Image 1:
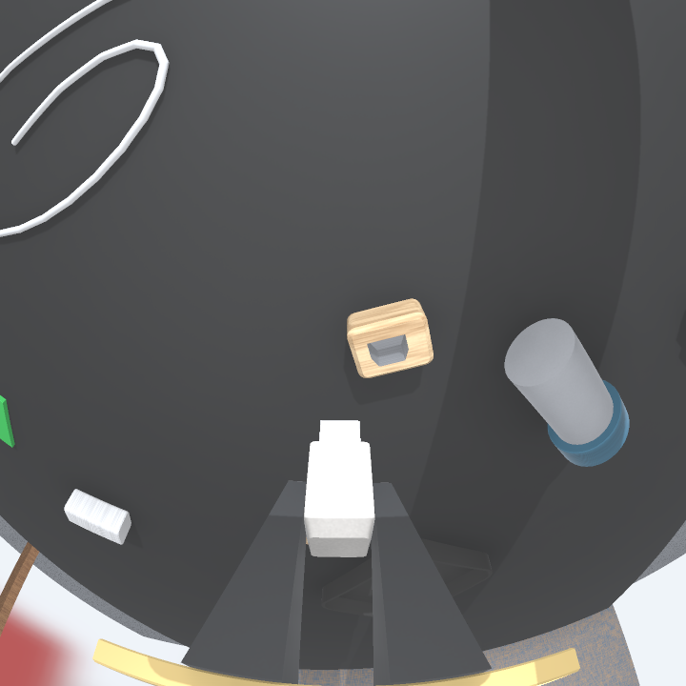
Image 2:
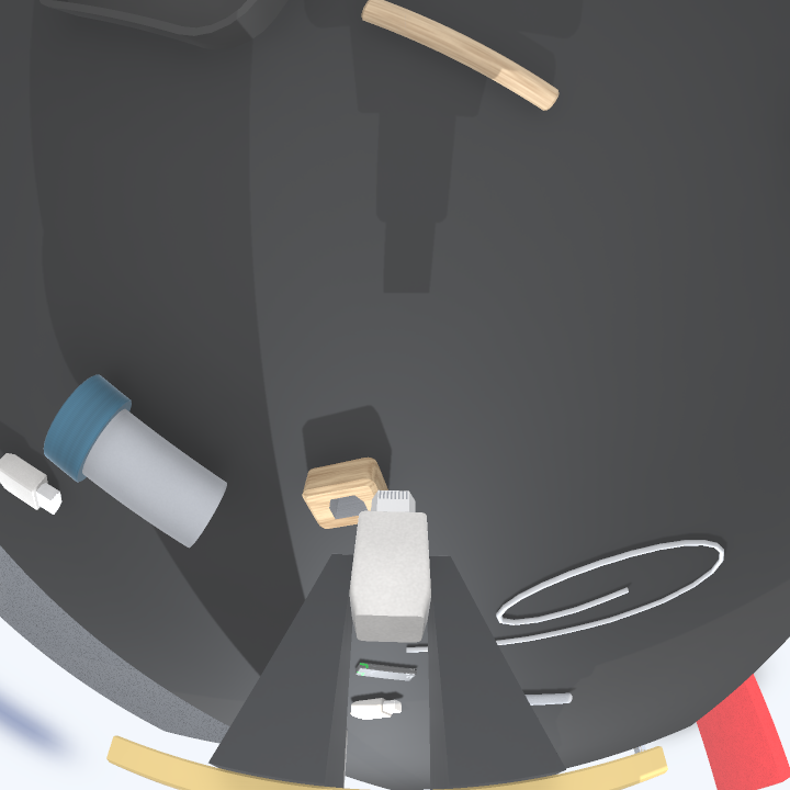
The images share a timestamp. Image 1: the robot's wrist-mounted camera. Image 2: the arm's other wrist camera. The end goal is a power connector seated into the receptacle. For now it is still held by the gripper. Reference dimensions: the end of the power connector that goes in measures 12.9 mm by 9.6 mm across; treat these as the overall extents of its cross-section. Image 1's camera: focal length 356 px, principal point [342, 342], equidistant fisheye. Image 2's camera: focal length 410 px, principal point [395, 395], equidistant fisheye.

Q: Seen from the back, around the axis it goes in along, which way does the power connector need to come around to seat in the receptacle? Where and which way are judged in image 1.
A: Counterclockwise

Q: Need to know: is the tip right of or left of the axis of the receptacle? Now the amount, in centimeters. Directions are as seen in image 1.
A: 1.89 cm left

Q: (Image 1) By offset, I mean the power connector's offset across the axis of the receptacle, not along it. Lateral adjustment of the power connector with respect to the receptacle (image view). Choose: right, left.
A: Right

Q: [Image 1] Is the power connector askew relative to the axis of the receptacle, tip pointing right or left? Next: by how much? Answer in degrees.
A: 0°

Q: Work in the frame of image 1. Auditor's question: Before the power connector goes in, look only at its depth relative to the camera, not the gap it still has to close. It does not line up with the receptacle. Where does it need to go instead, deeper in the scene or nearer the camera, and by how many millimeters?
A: Nearer the camera, 19.1 mm

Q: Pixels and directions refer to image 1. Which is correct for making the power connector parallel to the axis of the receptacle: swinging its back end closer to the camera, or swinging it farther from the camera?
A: closer

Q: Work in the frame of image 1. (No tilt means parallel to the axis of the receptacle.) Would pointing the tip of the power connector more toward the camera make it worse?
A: Yes

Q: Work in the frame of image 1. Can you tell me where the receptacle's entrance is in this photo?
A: [389, 351]

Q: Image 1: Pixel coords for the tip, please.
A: [339, 430]

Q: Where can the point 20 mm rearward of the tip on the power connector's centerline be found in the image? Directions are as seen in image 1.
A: [339, 476]

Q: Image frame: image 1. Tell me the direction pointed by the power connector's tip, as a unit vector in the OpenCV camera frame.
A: [0.00, -0.53, 0.85]

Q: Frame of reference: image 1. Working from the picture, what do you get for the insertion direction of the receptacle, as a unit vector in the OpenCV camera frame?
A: [0.01, -0.49, 0.87]

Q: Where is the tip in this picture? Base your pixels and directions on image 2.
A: [393, 502]

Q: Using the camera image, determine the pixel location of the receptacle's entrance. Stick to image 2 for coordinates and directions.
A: [347, 507]

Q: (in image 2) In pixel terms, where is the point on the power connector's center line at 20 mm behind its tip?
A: [391, 551]

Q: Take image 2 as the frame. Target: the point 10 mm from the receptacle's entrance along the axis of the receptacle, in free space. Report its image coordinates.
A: [344, 527]

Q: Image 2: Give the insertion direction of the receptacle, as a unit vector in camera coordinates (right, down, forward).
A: [0.01, -0.49, 0.87]

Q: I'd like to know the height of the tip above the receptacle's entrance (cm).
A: 1.79

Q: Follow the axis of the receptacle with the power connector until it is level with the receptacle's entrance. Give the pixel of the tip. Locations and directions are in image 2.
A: [393, 464]

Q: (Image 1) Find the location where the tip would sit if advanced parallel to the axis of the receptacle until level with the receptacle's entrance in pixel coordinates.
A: [340, 398]

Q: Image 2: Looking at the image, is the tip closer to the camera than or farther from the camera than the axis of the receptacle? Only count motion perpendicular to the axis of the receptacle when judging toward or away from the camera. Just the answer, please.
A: closer

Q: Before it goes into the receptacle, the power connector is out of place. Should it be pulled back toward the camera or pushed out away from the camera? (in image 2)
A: Pushed out
